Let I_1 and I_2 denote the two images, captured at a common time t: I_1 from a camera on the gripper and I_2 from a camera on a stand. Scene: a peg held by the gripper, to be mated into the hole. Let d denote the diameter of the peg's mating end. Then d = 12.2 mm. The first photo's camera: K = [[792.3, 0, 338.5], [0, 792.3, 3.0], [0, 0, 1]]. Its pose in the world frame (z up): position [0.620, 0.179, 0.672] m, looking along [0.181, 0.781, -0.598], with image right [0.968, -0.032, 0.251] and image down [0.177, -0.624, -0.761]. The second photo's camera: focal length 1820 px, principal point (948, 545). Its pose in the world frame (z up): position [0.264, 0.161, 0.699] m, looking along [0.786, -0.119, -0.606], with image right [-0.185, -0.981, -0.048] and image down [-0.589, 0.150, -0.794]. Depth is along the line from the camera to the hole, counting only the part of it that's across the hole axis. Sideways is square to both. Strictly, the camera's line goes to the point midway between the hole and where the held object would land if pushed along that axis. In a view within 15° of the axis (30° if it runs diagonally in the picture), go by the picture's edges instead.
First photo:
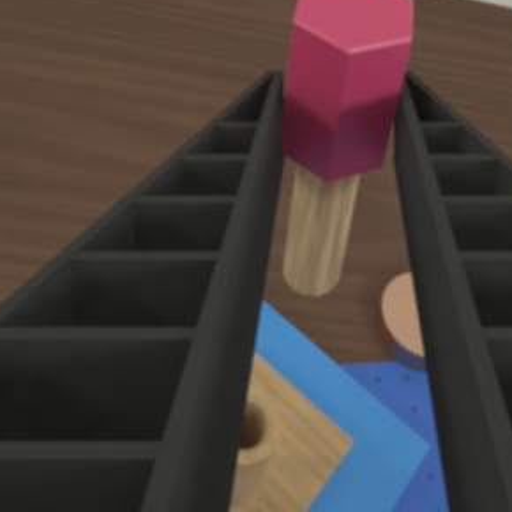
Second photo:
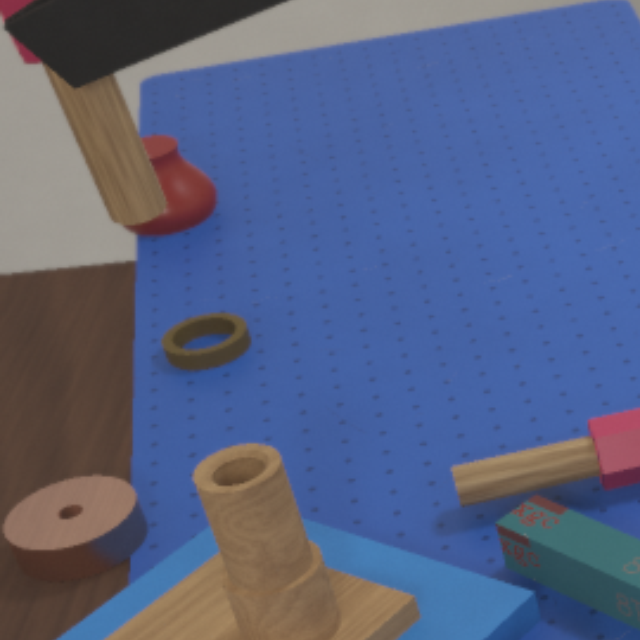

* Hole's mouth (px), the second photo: (237, 467)
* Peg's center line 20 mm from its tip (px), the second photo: (104, 129)

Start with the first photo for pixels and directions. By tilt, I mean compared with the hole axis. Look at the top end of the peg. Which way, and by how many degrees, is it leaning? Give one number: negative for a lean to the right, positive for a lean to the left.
+8°

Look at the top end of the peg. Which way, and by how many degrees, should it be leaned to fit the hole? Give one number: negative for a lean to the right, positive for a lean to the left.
-8°
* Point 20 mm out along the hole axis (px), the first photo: (258, 386)
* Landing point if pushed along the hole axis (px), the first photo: (252, 413)
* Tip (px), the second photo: (138, 208)
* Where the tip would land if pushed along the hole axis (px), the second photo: (227, 464)

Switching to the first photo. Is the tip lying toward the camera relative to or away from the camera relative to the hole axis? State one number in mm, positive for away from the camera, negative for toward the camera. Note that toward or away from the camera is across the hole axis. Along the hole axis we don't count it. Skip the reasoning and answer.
3

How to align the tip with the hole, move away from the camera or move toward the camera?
Toward
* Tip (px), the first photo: (311, 270)
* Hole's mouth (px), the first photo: (244, 422)
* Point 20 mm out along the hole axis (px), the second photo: (213, 397)

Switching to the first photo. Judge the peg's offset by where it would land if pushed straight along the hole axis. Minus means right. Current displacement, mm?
-1 mm

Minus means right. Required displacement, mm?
1 mm
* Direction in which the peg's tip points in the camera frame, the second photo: [0.04, 0.71, 0.71]
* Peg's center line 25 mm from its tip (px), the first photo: (324, 195)
